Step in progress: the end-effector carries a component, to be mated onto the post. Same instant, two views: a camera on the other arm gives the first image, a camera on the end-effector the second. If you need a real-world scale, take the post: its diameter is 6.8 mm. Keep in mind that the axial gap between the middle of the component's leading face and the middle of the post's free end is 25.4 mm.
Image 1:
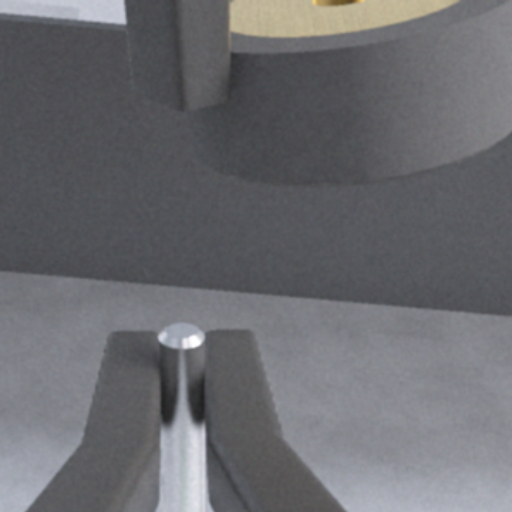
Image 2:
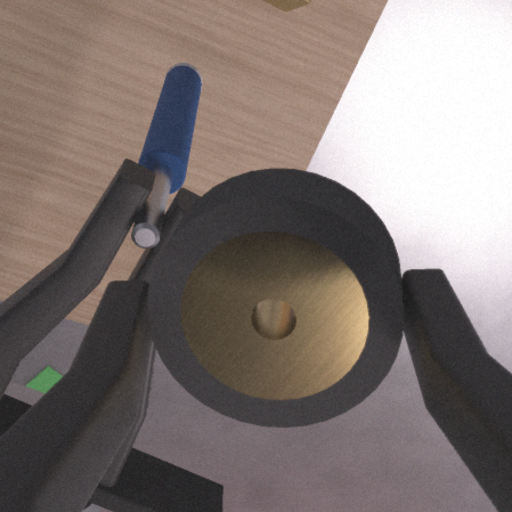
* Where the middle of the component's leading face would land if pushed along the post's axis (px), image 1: (343, 274)
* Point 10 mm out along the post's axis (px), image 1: (180, 270)
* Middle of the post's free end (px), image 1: (181, 330)
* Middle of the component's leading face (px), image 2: (283, 280)
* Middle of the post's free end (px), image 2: (145, 237)
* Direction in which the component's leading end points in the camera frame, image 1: [0.17, 0.84, 0.51]
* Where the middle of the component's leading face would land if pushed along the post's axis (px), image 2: (279, 228)
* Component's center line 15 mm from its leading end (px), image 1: (346, 21)
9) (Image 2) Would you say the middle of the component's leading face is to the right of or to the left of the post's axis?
Right
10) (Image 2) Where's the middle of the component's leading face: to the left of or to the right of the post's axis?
Right
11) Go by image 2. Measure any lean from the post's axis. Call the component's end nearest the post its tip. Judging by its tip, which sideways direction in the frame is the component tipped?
Right
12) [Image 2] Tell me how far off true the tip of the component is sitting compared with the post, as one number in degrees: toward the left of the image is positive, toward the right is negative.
-8°
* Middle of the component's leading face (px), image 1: (354, 122)
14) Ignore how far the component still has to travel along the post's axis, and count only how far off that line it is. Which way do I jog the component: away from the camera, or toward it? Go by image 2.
away
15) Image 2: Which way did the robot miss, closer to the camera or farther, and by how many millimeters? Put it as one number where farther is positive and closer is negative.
-6 mm
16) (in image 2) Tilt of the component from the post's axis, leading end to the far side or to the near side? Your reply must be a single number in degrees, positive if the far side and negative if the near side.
3
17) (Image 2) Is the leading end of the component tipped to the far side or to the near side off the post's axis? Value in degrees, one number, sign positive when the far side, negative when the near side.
3
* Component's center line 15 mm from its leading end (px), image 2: (275, 311)
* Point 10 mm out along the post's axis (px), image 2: (140, 257)
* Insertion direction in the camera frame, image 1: [0.01, 0.86, 0.51]
